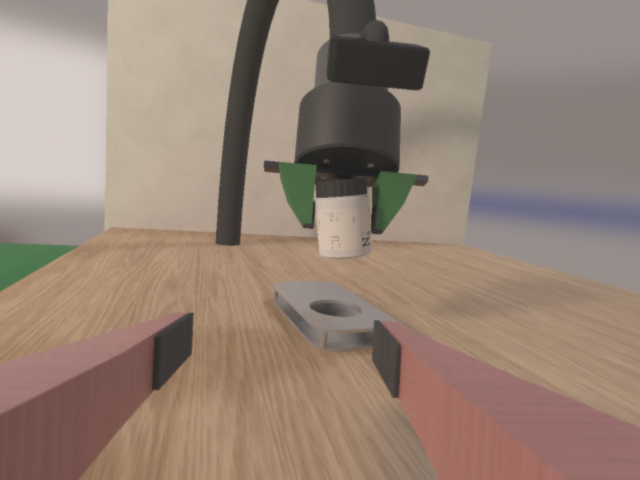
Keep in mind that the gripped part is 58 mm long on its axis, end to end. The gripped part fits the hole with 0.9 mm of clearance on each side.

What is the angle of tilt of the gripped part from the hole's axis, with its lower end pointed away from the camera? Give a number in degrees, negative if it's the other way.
+2
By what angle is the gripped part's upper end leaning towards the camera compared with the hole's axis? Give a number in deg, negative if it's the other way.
+2
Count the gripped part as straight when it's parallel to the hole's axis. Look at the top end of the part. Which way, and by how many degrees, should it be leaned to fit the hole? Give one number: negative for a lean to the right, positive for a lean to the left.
-10°
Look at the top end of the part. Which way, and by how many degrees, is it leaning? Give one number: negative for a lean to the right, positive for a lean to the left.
+10°
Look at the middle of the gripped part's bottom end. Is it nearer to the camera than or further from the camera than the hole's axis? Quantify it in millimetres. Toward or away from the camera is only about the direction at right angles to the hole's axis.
Unclear from this view: somewhere between 8.0 mm nearer and 4.0 mm further. I'd look again from closer, or from another side.
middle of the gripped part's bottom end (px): [345, 254]
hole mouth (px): [335, 307]
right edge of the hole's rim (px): [362, 310]
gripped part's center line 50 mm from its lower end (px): [341, 190]
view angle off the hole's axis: 73 deg
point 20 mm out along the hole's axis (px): [338, 284]
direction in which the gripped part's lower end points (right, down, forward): [0.08, 0.99, 0.15]
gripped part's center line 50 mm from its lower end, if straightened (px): [352, 190]
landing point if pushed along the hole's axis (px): [340, 309]
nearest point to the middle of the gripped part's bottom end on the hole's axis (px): [341, 252]
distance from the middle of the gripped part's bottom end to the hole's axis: 5.7 mm
